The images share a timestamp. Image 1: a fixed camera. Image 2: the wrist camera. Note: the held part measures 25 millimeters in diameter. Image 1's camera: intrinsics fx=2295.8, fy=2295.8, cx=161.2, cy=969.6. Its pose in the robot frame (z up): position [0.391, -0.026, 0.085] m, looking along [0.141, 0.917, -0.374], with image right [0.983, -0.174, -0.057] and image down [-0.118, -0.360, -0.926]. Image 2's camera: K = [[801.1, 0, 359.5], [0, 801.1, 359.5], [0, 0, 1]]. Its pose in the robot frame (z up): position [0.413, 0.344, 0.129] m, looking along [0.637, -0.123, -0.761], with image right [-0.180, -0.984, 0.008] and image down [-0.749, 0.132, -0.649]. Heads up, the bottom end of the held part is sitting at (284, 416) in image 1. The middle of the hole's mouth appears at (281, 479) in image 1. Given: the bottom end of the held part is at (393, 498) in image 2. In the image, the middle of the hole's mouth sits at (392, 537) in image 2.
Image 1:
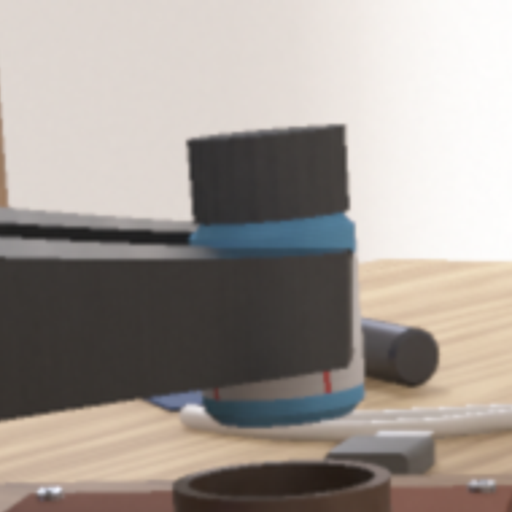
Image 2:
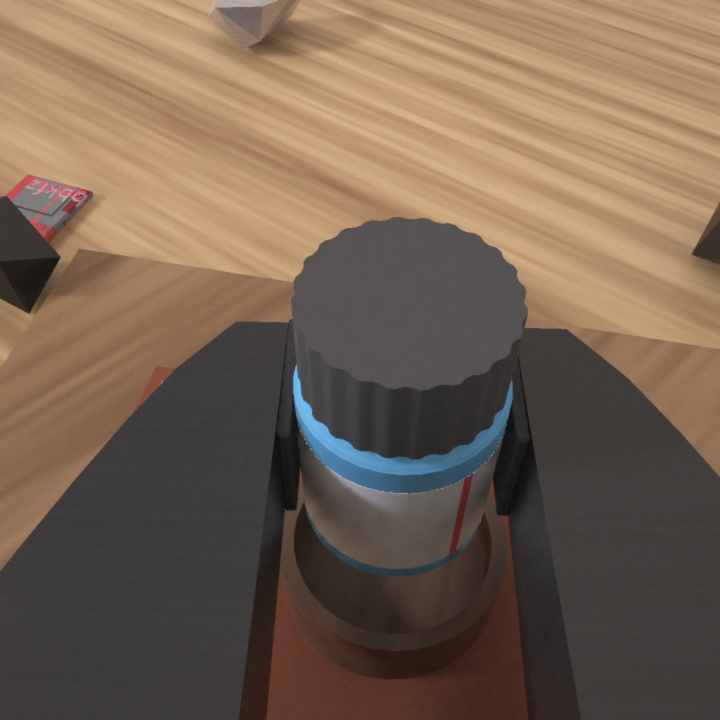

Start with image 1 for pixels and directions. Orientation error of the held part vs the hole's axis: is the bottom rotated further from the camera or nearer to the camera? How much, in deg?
0°

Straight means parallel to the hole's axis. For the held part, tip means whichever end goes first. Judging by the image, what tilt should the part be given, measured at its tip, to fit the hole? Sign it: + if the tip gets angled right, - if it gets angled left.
-2°

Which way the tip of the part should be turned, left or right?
It should be turned to the left.

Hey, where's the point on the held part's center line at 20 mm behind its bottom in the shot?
(275, 282)

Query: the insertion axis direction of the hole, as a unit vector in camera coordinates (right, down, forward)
[0.06, 0.93, 0.37]

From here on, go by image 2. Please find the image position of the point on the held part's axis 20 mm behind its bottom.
(399, 417)

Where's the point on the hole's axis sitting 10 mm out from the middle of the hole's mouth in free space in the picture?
(395, 502)

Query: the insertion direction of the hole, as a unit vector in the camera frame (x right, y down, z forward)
[-0.01, 0.65, 0.76]

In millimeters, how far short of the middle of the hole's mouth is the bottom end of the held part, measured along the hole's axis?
10 mm

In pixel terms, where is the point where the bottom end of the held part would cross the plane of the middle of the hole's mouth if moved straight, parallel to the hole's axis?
(391, 531)

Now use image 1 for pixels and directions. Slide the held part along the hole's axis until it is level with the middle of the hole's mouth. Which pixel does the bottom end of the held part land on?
(286, 478)
